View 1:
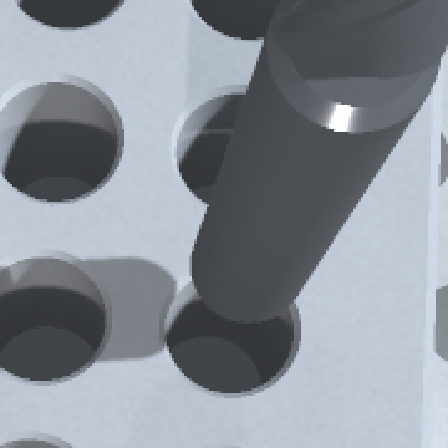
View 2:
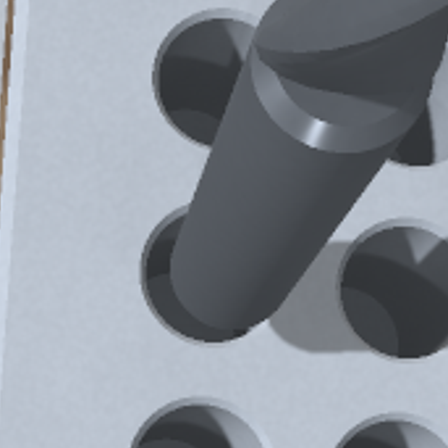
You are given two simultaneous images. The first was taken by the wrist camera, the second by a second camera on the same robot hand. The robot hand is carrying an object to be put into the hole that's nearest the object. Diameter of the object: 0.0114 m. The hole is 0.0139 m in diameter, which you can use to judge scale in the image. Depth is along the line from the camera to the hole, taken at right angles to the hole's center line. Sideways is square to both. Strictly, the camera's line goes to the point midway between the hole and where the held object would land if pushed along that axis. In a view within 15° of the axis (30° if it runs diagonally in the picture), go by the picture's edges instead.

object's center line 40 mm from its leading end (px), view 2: [338, 70]
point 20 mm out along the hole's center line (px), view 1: [258, 255]
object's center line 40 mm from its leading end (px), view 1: [350, 56]
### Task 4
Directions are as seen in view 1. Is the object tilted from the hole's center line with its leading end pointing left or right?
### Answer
left
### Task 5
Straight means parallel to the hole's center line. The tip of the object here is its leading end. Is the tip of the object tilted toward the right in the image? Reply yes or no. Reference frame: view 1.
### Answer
no
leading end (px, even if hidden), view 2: [228, 273]
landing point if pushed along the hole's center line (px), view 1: [233, 303]
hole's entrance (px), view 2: [214, 273]
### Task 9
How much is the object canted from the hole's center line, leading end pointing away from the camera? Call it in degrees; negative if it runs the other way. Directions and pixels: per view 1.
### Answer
1
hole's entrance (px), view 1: [230, 328]
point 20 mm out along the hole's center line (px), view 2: [258, 206]
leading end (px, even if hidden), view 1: [245, 270]
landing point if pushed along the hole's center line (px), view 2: [210, 300]
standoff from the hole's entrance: 9.4 mm
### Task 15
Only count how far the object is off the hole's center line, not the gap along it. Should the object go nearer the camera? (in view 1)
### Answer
Yes
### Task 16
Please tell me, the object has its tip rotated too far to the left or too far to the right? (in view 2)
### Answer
Too far to the right.
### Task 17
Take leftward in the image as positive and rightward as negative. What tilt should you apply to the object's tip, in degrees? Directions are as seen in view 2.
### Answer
2°
